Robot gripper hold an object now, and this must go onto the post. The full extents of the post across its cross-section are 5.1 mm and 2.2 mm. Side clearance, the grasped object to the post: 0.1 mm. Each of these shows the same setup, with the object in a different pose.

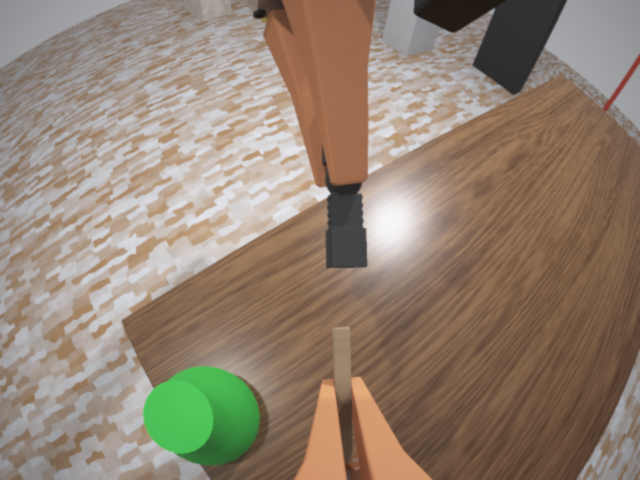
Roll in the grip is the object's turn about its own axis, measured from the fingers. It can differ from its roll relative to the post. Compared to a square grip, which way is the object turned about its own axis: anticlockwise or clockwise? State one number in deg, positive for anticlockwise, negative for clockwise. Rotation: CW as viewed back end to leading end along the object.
-4.8
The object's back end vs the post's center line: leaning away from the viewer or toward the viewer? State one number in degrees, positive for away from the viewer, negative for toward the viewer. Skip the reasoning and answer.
1.5
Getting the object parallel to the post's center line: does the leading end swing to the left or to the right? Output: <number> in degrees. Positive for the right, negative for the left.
1.3
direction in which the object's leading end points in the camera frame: [0.02, 1.00, -0.10]
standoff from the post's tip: 18 mm

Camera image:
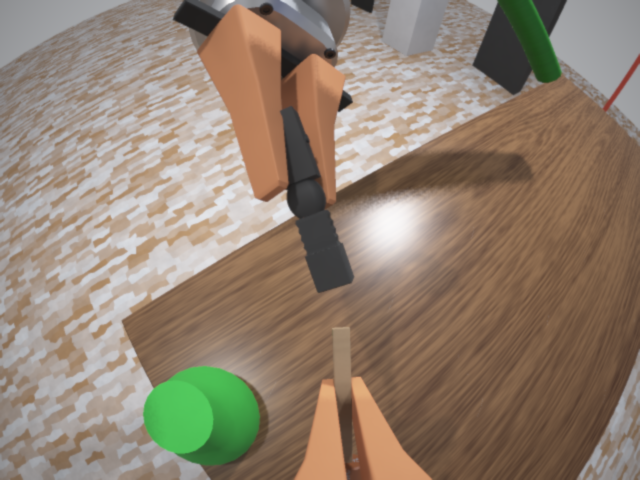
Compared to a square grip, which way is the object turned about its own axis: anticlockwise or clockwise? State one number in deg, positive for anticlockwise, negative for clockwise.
26.9
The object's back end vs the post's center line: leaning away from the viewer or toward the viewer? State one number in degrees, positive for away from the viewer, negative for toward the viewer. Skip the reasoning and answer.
-6.1
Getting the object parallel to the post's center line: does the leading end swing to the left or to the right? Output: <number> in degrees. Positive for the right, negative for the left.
-16.6
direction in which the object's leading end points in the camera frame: [0.33, 0.94, 0.02]
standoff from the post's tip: 13 mm

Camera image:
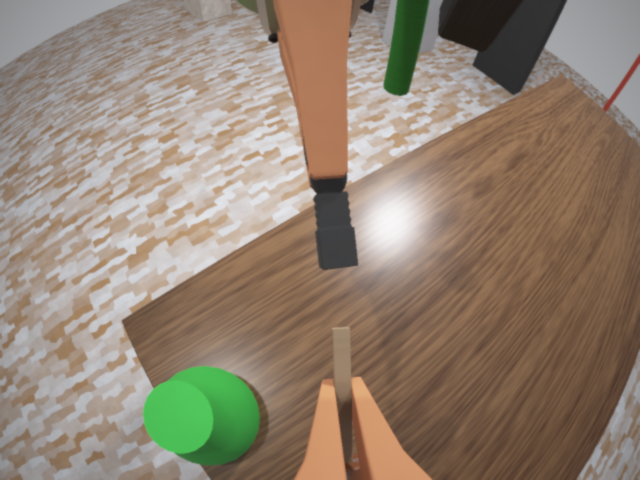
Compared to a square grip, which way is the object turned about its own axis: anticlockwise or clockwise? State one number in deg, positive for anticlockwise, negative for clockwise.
6.2
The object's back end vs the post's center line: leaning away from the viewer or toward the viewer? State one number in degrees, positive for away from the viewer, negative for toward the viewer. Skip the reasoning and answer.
-5.9
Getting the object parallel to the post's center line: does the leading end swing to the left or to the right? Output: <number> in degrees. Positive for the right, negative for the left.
-3.7
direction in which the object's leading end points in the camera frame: [0.11, 0.99, 0.03]
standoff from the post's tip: 18 mm

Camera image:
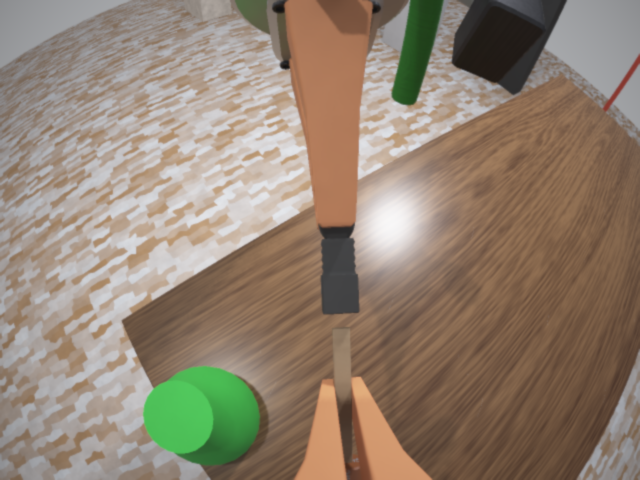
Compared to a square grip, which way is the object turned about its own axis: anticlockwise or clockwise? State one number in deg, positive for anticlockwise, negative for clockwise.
0.0
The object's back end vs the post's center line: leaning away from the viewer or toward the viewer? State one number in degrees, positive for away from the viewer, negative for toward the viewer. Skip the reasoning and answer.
0.0
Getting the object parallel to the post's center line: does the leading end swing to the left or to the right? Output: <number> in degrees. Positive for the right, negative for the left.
0.0
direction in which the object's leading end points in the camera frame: [0.04, 1.00, -0.07]
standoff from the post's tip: 5 mm
